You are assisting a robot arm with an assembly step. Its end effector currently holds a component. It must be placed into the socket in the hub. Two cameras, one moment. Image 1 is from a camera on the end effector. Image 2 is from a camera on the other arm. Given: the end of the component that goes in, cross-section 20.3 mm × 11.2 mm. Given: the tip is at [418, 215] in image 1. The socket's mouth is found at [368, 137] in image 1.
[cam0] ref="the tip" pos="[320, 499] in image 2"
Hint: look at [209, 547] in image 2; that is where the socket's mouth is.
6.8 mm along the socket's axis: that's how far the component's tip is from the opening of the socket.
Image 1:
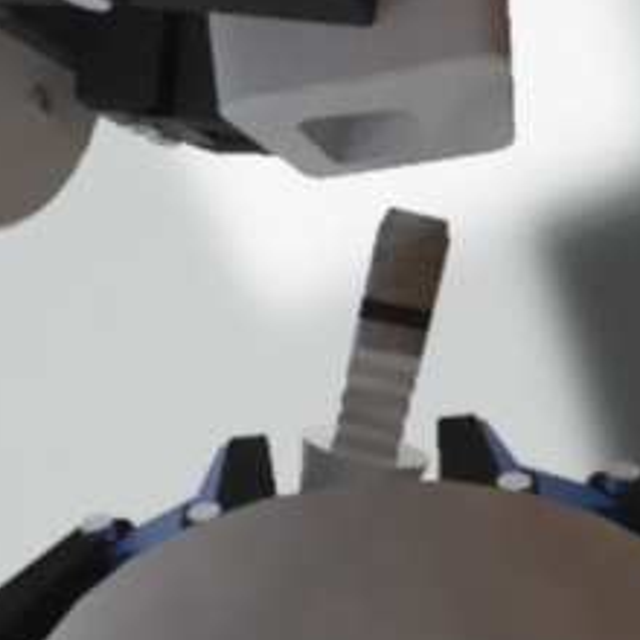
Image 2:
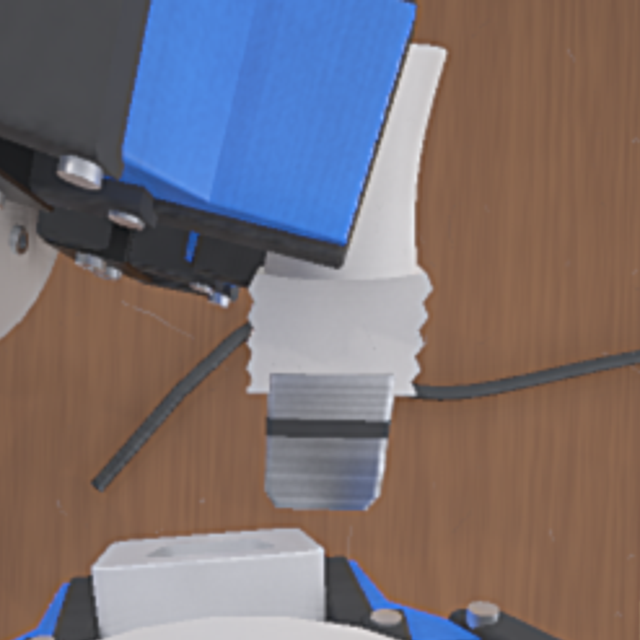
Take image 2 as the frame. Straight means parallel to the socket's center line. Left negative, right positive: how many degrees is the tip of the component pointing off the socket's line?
-4°
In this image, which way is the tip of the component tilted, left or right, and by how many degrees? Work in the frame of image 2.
Left, 4 degrees
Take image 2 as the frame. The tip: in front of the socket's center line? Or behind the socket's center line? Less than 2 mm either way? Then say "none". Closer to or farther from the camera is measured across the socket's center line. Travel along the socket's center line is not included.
Behind
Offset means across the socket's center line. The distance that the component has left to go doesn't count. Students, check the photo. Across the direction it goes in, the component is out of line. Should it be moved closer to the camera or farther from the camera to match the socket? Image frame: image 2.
Closer
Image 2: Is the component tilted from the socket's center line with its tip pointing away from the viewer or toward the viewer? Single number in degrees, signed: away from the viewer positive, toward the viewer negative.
+19
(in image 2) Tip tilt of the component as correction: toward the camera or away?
As correction, the tip should be tilted 19° toward the camera.
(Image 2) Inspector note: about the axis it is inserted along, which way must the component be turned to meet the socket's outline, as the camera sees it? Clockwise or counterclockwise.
counterclockwise
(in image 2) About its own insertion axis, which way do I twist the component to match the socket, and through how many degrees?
Counterclockwise, through 9 degrees.
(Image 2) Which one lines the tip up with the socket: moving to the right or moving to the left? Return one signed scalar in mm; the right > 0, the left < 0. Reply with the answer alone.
-20.7
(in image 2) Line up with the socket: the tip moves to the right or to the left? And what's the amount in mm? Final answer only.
20.7 mm left
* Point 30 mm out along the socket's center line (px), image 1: [388, 373]
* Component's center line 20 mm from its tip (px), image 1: [389, 343]
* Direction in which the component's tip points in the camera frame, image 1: [0.21, -0.93, -0.29]
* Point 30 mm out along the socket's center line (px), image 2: [196, 373]
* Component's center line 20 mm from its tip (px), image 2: [329, 387]
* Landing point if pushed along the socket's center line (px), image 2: [321, 536]
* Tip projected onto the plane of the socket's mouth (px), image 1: [414, 169]
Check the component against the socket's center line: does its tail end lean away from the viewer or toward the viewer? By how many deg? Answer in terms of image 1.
6 degrees away
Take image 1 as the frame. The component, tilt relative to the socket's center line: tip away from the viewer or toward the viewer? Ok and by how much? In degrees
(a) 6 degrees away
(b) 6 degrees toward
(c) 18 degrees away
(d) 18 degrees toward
b
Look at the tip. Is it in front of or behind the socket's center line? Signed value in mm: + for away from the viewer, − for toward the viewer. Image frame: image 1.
+20.4
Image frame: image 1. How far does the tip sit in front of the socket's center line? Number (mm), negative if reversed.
-20.4
